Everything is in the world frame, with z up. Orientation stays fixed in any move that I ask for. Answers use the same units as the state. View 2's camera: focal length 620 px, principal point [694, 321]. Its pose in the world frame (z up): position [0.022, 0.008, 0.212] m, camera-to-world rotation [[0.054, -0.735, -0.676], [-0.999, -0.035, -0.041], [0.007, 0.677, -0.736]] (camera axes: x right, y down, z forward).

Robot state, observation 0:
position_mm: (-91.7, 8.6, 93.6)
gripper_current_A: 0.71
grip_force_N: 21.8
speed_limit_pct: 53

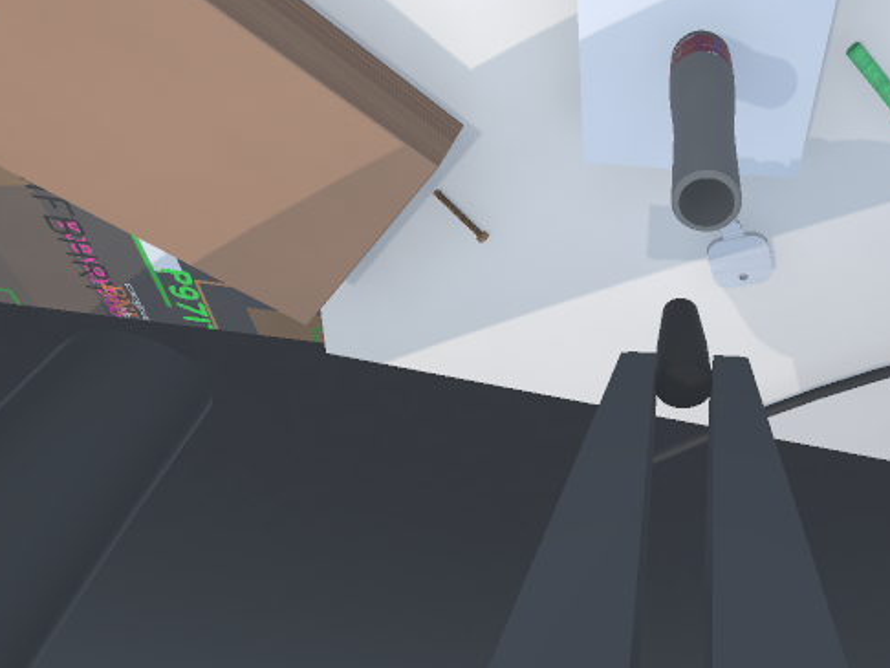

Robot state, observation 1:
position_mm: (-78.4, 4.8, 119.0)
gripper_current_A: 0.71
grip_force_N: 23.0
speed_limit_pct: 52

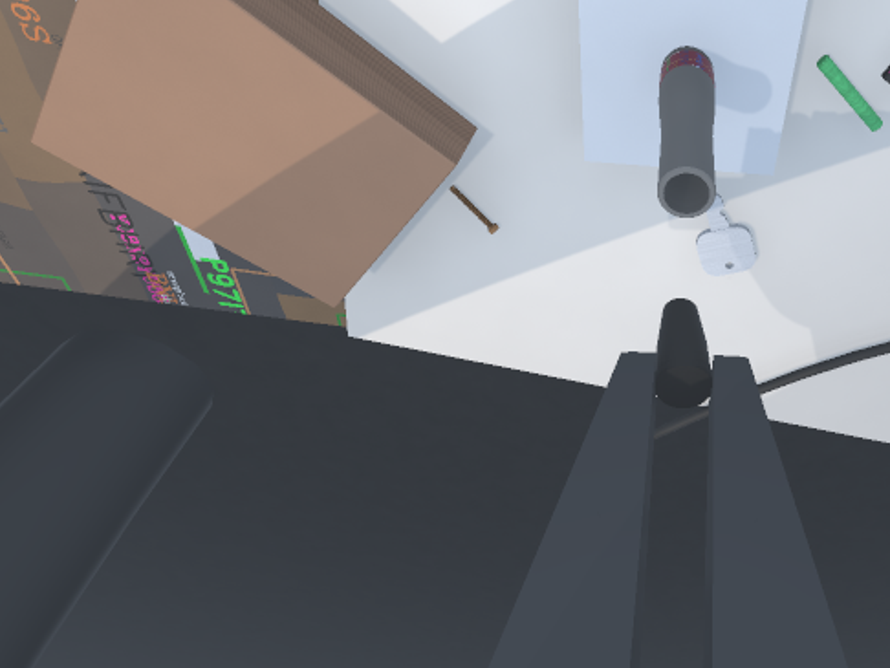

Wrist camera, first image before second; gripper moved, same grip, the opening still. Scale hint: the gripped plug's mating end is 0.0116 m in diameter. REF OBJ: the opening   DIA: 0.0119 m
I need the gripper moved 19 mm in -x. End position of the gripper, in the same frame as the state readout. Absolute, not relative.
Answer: (-97.4, 4.8, 119.0)
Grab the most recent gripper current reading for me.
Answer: 0.71 A
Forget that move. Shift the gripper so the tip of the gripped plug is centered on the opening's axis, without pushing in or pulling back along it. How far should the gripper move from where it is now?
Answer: (17.6, -0.7, 0.0)
